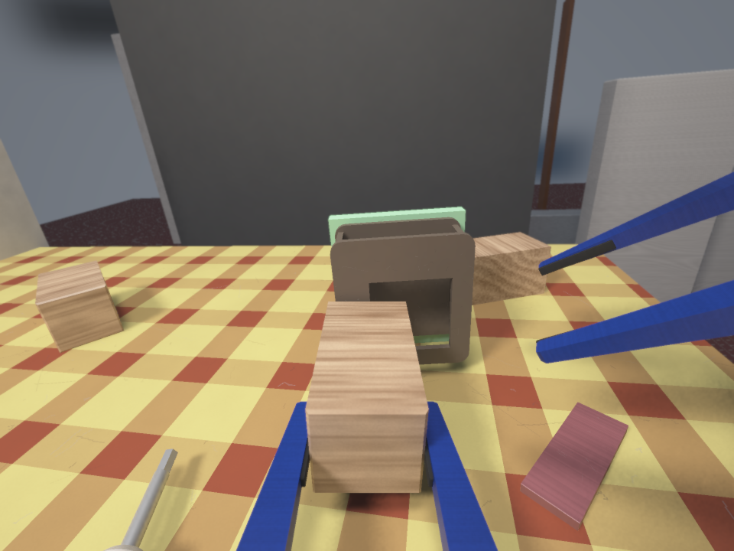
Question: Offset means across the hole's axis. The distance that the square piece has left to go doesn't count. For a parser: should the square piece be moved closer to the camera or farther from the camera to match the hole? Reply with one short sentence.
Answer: It should be moved closer to the camera.
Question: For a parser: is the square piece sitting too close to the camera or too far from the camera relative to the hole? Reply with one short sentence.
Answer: It is too far from the camera.
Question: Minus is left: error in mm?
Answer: -23 mm
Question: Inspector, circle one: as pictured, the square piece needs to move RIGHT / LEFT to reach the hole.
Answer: Right
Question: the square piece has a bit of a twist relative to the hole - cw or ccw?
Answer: cw
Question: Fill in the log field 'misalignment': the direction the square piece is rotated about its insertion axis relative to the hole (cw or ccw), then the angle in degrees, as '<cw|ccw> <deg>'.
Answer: cw 4
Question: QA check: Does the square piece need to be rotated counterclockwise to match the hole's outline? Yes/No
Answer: Yes
